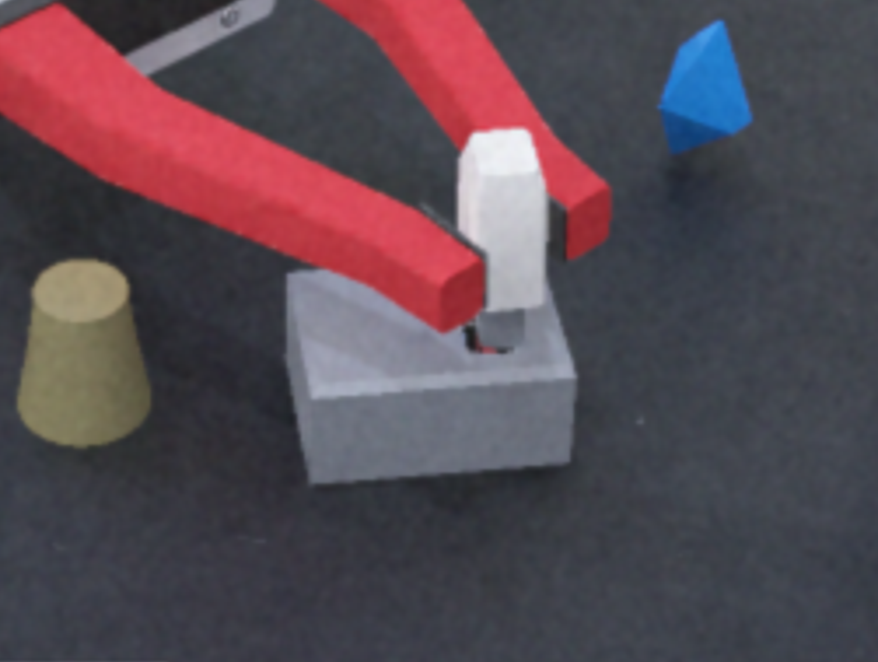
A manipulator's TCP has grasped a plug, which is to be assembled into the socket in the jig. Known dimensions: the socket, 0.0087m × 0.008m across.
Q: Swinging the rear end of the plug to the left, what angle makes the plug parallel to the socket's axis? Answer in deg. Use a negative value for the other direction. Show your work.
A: Tip at [498, 333]
30 mm back along its center line: [502, 203]
If it were straight, that would be at [506, 199]
The difference has a component of 3.9 px to the left
At about 5.89 px/mm, that's 3.9 / 5.89 = 0.7 mm
Its rear end leans asin(0.7 / 30) = 1° that way, so its tip points to the right
So: -1
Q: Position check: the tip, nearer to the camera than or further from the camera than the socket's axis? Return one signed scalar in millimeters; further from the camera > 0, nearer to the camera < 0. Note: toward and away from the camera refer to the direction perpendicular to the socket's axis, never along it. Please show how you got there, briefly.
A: Tip at [498, 333], socket at [486, 337]
Gap along the axis ≈ 0.3 mm
Pushed straight in, it lands at [498, 335]
Its miss has a component of 3.5 px further from the camera
Scale that way ≈ 3.79 px/mm
Offset = 3.5 / 3.79 = 0.9 mm
So: +0.9
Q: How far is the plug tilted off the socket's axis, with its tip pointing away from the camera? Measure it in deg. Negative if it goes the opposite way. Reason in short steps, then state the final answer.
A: If it were straight, the plug would be seen about 49° from end-on
It's seen about 47° from end-on
Its rear end leans 49 - 47 = 2° nearer to the camera, so its tip points further from the camera
So: +2
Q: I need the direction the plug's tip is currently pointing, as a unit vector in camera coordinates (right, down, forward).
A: [0.02, 0.83, 0.56]
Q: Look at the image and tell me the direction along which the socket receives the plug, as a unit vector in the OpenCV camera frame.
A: [-0.01, 0.85, 0.53]
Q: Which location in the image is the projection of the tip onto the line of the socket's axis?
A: [486, 336]
